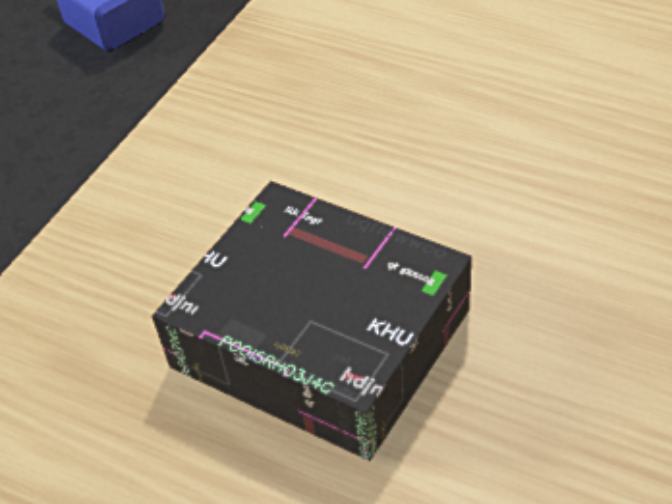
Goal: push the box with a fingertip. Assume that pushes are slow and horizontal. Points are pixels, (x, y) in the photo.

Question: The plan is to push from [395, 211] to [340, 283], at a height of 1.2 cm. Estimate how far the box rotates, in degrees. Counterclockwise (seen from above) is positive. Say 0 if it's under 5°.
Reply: 0
